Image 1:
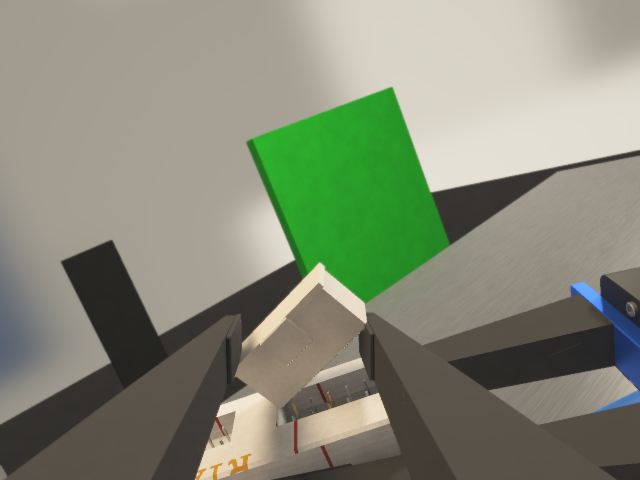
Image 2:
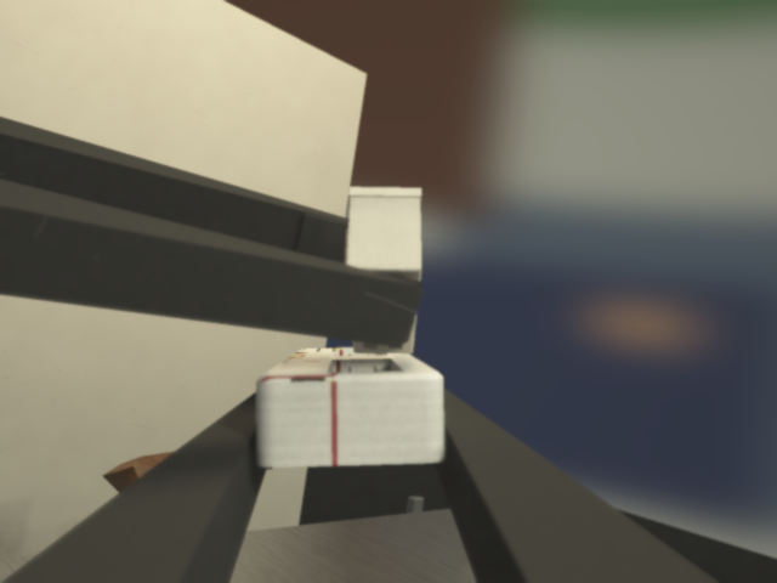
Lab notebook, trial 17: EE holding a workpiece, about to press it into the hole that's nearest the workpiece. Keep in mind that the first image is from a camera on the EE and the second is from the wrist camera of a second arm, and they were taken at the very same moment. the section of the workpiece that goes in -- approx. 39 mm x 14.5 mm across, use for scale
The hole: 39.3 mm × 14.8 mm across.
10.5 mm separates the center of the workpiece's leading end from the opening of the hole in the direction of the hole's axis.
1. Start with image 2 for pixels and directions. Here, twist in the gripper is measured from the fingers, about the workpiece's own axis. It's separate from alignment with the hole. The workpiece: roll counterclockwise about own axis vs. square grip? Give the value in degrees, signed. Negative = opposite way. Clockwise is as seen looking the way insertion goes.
-5.5
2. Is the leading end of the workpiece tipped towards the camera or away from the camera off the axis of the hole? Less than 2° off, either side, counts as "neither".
towards
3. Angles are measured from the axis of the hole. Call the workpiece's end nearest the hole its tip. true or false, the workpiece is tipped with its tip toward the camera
true
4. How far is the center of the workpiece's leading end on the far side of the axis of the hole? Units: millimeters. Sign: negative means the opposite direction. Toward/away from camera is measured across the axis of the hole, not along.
+0.2
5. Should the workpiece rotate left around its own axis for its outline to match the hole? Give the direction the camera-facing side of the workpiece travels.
no
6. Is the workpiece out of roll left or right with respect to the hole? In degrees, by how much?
left, 2.5°
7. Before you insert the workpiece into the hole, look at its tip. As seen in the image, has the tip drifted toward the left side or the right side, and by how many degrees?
The left side, 1.8 degrees
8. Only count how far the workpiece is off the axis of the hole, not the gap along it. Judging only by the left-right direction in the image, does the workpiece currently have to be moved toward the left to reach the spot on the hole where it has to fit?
Yes
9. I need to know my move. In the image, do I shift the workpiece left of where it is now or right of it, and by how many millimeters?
Left of it, 4.6 mm
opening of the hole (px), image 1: (336, 391)
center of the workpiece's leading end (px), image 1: (323, 356)
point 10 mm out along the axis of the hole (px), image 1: (324, 365)
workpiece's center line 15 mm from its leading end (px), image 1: (286, 327)
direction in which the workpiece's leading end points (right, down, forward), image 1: [0.75, 0.63, 0.20]
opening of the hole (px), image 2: (363, 364)
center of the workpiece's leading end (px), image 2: (383, 316)
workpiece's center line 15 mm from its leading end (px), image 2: (384, 259)
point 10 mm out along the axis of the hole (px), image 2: (362, 319)
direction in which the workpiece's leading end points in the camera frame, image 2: [-0.01, 0.86, -0.50]
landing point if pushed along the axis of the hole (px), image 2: (384, 364)
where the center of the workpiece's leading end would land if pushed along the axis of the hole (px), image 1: (334, 382)
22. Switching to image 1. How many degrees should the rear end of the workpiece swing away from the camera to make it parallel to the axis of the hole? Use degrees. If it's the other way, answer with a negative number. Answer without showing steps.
-8.4
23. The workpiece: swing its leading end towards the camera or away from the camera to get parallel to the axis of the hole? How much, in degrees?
away, 8.4°
